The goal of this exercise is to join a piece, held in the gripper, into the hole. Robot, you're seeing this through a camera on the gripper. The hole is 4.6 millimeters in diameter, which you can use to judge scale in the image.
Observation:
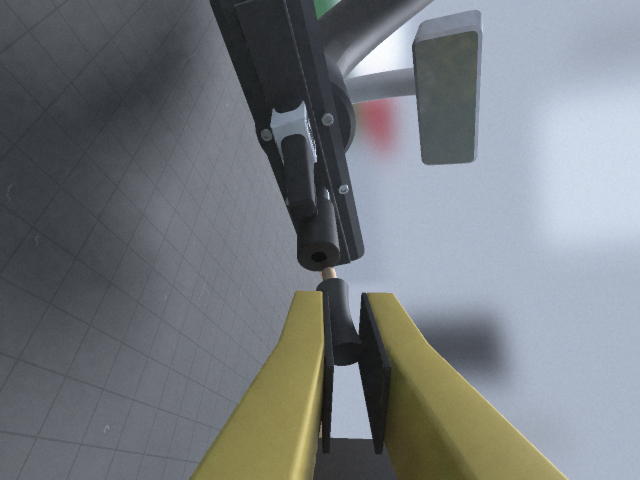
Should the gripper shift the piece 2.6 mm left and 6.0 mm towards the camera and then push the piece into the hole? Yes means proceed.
No. Tilt the piece's rear end 4.7° left and 3.6° away from the camera, pivoting on its tip. Then make that move, and push it straight in.
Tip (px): (328, 271)
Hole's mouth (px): (318, 257)
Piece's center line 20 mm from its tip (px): (339, 322)
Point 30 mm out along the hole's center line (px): (324, 345)
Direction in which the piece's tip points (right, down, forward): [-0.13, -0.60, 0.79]
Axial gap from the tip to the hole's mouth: 0.7 mm
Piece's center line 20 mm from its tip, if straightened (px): (333, 325)
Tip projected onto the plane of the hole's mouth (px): (328, 270)
